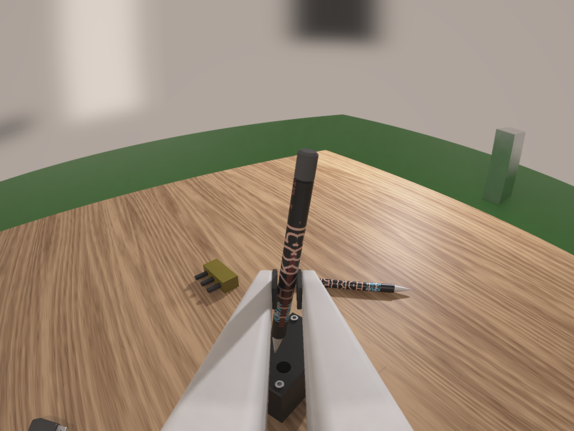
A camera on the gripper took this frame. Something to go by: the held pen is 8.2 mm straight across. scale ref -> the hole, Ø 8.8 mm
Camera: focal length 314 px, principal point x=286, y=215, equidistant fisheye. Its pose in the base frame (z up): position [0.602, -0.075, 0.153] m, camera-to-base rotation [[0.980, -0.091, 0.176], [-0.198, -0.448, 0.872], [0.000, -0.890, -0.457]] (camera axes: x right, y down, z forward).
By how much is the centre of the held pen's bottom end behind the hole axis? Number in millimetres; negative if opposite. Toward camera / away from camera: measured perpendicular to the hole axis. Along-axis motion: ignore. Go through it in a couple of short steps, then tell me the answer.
Leading end at x=275, y=352, hole at x=283, y=367
Gap along the axis ≈ 6.7 mm
Pushed straight in, it lands at x=275, y=358
Its miss has a component of 8.5 px away from the viewer
Scale that way ≈ 1.31 px/mm
Offset = 8.5 / 1.31 = 6.5 mm
So: 6.5
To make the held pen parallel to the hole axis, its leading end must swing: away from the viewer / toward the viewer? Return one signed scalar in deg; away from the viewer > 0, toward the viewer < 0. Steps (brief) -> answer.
Leading end at x=275, y=352
50 mm back along its center line: x=285, y=290
If it were straight, that would be at x=272, y=289
The difference has a component of 0.8 px toward the viewer
At about 1.33 px/mm, that's 0.8 / 1.33 = 0.6 mm
Its rear end leans asin(0.6 / 50) = 1° that way, so its leading end points away from the viewer
So: -1
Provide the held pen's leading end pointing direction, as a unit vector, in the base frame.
[-0.12, 0.03, -0.99]
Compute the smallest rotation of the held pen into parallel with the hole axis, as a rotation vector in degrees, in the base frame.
[-2, -7, 0]
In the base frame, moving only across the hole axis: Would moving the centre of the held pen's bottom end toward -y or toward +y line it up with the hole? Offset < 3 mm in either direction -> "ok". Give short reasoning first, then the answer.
Move to the right ≈ 4.8 mm, along [0.99, -0.16, 0.00]
Move away from the viewer ≈ -6.5 mm, along [0.16, 0.99, 0.00]
y: 4.8 × -0.16 + -6.5 × 0.99 = -7.2 mm
So: -y
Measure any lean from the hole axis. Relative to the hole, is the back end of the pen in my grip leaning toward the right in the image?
Yes
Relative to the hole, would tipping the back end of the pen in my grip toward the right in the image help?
No
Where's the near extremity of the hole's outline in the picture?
x=283, y=373
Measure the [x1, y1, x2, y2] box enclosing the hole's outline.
[276, 361, 291, 373]
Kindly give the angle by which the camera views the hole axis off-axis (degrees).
35
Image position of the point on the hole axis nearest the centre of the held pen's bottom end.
x=283, y=360
